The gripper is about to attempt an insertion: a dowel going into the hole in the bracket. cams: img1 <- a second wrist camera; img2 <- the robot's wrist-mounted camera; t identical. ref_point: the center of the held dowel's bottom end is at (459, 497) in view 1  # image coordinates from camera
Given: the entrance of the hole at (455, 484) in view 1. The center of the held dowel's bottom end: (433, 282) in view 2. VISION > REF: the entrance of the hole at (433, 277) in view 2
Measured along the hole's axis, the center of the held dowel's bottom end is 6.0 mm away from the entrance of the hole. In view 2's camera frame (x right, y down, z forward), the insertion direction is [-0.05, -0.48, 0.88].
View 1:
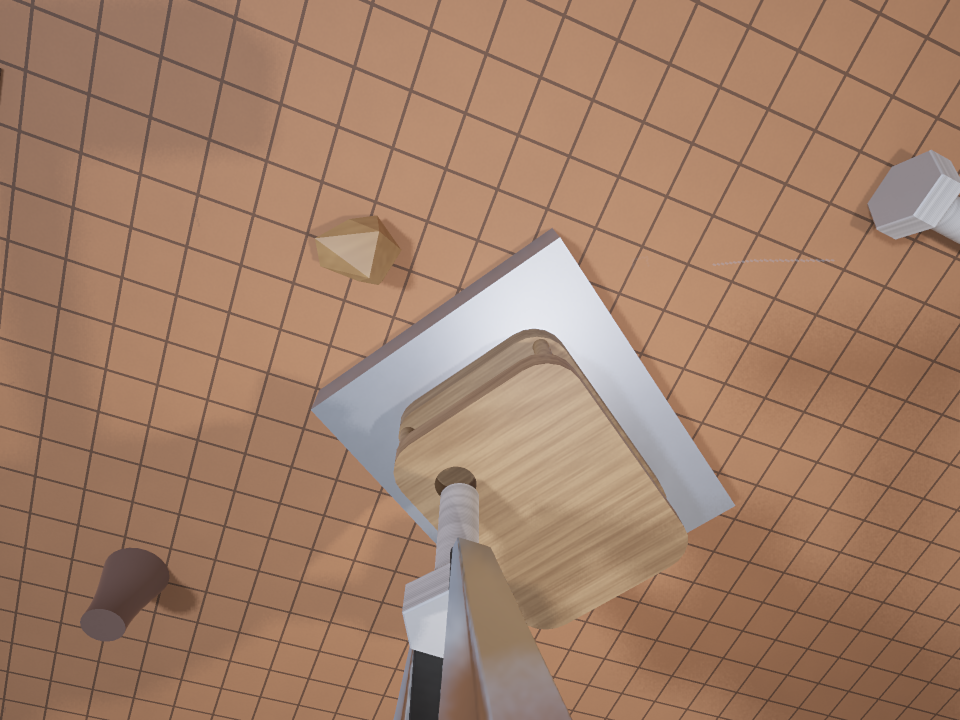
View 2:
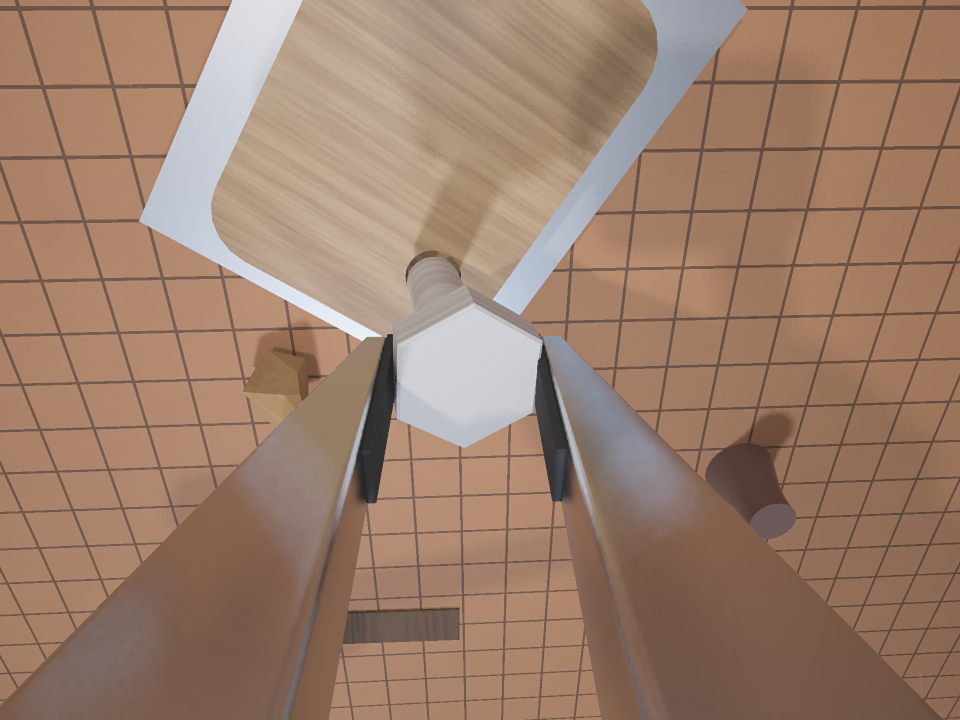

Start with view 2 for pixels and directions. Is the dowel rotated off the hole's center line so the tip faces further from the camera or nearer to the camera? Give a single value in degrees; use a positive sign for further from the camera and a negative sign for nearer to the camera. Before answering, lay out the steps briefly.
Tip at (433, 282)
30 mm back along its center line: (456, 344)
If it were straight, that would be at (431, 346)
The difference has a component of 1.6 px nearer to the camera
At about 5.24 px/mm, that's 1.6 / 5.24 = 0.3 mm
Its tail end leans asin(0.3 / 30) = 1° that way, so its tip points further from the camera
Final answer: 1
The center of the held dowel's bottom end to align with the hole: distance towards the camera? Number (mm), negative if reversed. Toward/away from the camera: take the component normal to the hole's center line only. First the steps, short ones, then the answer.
View 2: tip at (433, 282), hole at (433, 277)
View 1: tip at (459, 497), hole at (455, 484)
Let g be the gap along the axis, d the offset away from view 2's camera, and s the offset to the right in view 2
s ≈ 0.0 mm
In view 2 it looks 1.0 mm out along the axis: 0.35 g + 0.94 d = 1.0
In view 1 it looks 3.8 mm out along the axis: 0.56 g - 0.35 d + 0.75 s = 3.8
Solving: g = 6.0 mm, d = -1.2 mm
Final answer: -1.2
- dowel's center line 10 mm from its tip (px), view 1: (458, 523)
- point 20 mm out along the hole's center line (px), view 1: (456, 527)
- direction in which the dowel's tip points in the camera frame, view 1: [0.00, -0.51, 0.86]
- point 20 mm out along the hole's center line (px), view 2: (432, 314)
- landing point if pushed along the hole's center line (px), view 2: (433, 272)
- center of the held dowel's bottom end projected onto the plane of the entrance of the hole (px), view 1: (459, 485)
